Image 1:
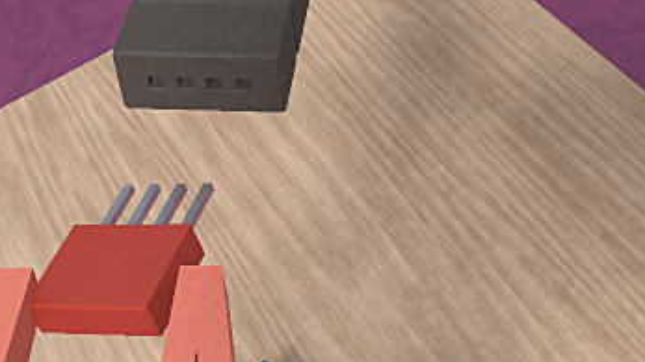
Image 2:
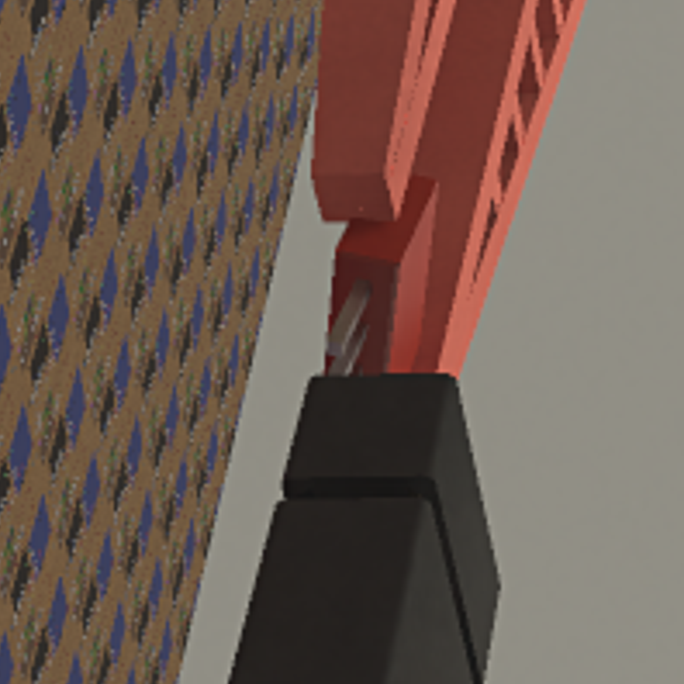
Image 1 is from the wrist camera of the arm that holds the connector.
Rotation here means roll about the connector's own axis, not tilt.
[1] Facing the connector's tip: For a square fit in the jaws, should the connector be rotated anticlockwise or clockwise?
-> Anticlockwise
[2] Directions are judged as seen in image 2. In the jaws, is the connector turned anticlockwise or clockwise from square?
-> Clockwise
